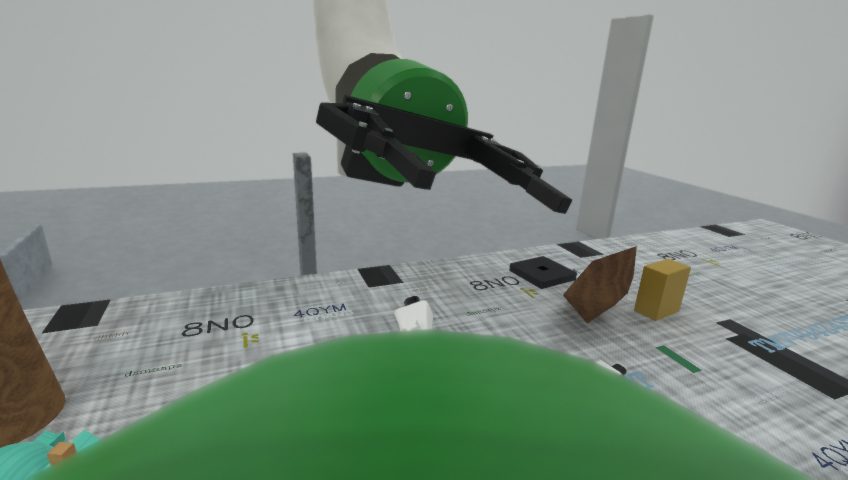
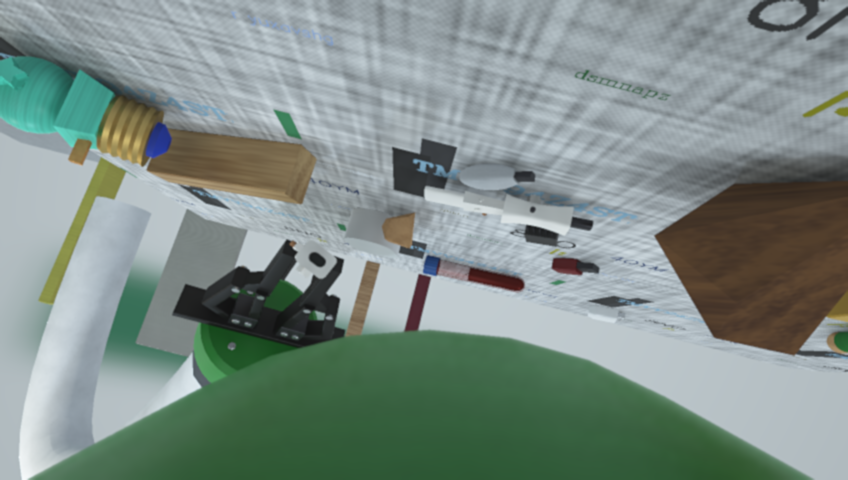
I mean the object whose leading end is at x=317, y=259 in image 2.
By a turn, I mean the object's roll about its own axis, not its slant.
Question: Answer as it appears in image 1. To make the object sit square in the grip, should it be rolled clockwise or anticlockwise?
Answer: Clockwise
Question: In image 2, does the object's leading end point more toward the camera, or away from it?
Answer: Toward
